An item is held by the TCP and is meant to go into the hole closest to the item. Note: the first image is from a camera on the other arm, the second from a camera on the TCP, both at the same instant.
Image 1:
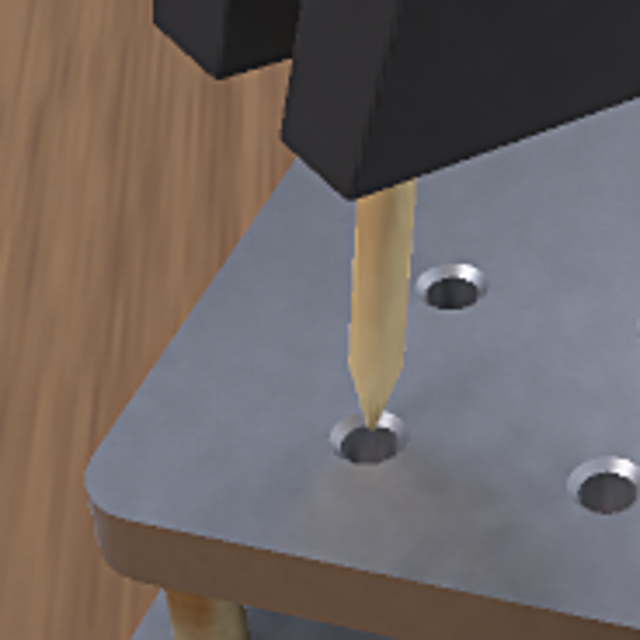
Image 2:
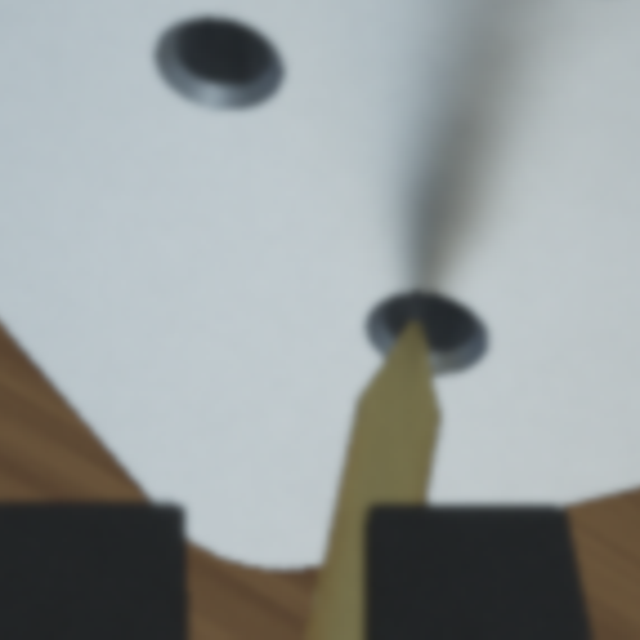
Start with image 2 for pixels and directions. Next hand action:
Swing the item's rear end 9 deg further from the camera, pivoting on its tip. Move the item 0.5 mm further from the camera. Then slide it straight in.
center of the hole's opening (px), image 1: [369, 437]
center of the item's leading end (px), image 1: [371, 427]
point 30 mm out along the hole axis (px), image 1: [328, 35]
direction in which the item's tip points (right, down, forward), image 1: [-0.13, 0.81, 0.57]
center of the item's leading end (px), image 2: [415, 326]
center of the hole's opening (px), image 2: [427, 333]
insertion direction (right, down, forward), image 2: [0.17, -0.58, 0.79]
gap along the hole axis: 0.2 mm
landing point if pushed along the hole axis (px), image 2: [415, 322]
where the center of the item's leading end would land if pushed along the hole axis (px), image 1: [372, 429]
